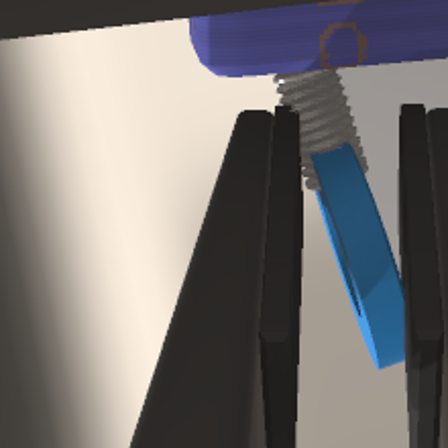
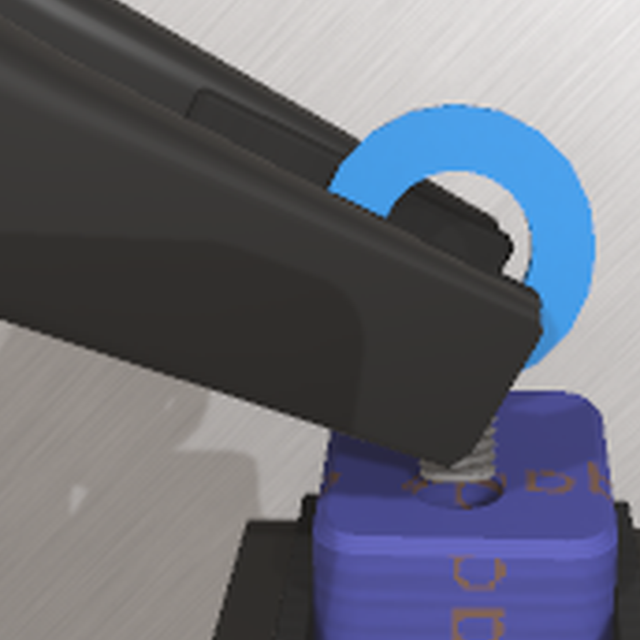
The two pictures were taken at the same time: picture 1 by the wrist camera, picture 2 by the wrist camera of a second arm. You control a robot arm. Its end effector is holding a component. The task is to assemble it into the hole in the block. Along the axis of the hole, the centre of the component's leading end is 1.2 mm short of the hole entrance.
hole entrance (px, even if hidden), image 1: [304, 54]
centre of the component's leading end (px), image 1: [303, 68]
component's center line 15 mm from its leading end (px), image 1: [353, 228]
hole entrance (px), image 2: [457, 489]
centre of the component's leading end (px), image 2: [457, 475]
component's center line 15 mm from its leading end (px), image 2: [456, 275]
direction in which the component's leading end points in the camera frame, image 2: [0.01, 0.96, 0.29]
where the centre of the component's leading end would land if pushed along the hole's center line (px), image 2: [457, 489]
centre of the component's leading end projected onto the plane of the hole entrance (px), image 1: [302, 54]
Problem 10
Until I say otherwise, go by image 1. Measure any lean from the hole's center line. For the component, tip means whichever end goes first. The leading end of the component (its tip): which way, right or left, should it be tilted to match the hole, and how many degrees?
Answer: Right, 13°
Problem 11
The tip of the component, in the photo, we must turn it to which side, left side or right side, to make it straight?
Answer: right
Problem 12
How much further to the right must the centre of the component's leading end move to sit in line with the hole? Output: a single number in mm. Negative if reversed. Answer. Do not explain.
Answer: 0.1
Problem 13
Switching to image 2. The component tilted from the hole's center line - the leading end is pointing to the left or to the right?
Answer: right
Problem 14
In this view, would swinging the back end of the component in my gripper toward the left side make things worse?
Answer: Yes
